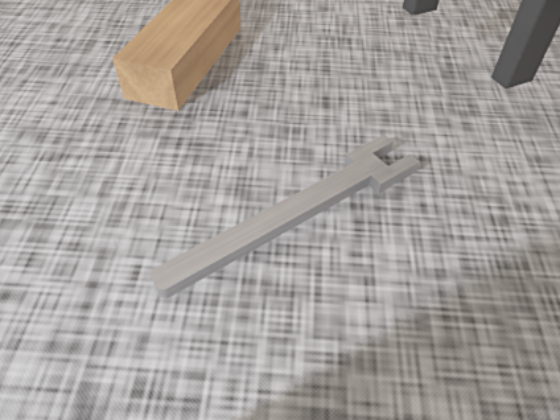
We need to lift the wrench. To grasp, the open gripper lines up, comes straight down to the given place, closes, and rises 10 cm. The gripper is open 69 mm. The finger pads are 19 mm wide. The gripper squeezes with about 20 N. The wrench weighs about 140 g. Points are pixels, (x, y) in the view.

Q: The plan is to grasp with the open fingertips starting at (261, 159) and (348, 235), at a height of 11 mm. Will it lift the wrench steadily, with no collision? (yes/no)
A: no
